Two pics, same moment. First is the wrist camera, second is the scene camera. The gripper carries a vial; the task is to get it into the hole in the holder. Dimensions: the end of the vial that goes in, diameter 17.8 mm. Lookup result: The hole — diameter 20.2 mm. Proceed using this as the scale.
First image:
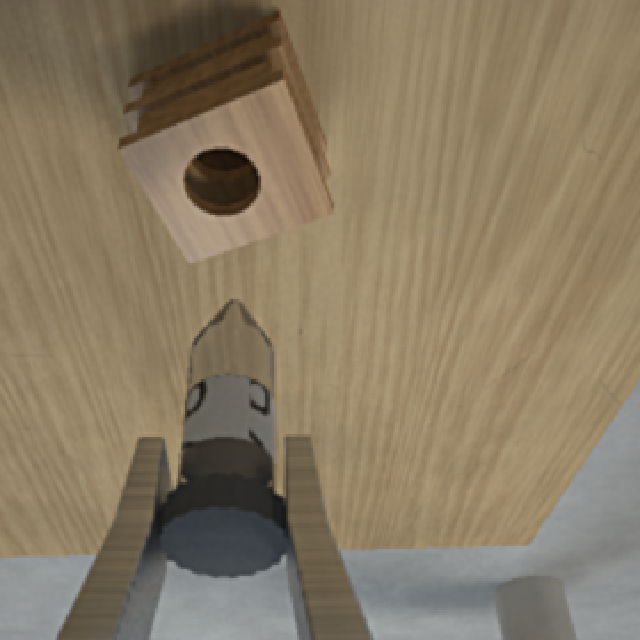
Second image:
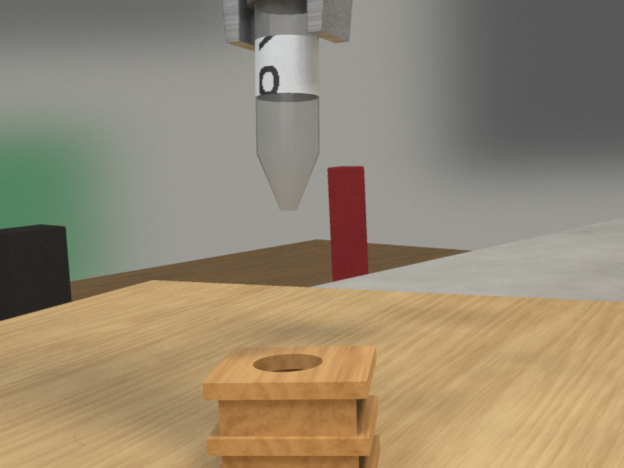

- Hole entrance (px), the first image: [222, 183]
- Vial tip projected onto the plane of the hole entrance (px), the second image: [296, 364]
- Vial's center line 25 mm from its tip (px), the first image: [231, 384]
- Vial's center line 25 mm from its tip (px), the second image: [287, 121]
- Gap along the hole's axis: 44 mm
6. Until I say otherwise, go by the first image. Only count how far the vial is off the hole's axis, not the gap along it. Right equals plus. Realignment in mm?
-4 mm
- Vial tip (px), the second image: [288, 210]
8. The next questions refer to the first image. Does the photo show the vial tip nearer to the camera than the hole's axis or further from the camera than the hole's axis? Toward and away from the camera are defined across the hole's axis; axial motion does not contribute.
Further
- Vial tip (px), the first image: [234, 307]
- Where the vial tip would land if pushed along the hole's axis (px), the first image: [236, 186]
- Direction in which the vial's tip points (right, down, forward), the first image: [0.01, -0.78, 0.63]
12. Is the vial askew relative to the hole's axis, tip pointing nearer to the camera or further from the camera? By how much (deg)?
Further, 6.2°
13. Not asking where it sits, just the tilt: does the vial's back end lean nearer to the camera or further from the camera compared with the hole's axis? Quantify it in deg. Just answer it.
Nearer, 6.2°
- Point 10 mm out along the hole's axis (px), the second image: [286, 328]
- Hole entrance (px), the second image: [287, 362]
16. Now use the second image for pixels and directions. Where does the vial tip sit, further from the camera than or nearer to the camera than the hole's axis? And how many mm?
Nearer, 3 mm
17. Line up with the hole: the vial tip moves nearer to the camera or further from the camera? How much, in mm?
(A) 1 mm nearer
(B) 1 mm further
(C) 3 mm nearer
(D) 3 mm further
D
